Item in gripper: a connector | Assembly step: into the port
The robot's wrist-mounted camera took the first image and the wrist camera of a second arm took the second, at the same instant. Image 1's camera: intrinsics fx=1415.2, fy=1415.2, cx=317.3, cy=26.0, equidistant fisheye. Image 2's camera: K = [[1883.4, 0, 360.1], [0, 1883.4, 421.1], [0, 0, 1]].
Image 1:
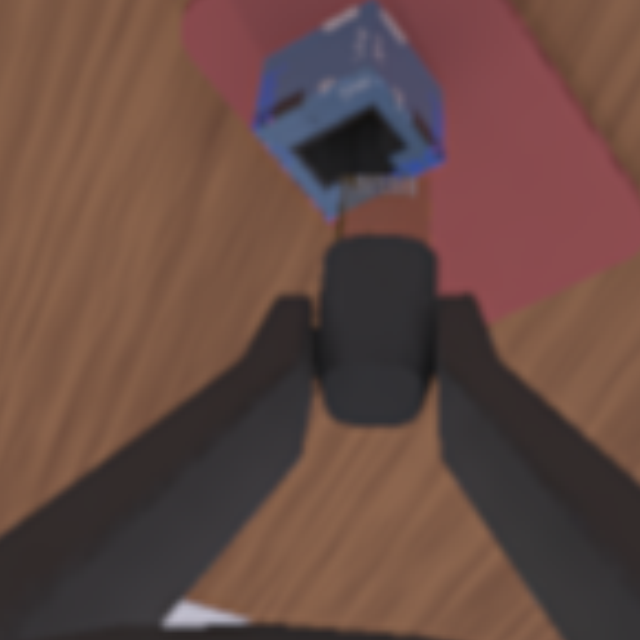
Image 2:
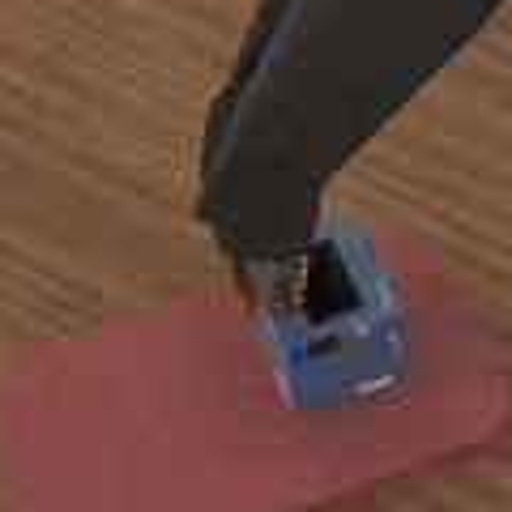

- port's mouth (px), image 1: (348, 147)
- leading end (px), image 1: (387, 195)
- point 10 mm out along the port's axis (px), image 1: (345, 194)
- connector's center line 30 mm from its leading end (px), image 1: (374, 360)
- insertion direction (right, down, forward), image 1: [0.06, -0.51, 0.86]
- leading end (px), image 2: (280, 290)
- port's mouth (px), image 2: (321, 281)
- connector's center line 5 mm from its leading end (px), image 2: (276, 268)
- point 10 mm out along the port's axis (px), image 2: (316, 240)
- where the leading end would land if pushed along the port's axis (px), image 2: (283, 307)
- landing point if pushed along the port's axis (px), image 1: (387, 175)
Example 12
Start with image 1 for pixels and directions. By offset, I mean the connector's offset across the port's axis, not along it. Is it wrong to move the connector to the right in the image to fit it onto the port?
Yes
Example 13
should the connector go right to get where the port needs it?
no
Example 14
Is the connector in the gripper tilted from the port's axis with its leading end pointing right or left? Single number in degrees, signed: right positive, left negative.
1
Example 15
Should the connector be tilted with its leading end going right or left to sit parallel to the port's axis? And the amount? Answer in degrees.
left, 1°
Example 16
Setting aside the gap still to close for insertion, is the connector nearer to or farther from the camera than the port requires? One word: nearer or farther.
farther
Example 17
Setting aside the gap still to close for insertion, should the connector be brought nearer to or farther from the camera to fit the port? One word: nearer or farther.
nearer
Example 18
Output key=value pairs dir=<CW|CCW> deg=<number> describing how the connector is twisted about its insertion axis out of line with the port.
dir=CW deg=31
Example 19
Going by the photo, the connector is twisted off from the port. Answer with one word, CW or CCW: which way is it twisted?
CW
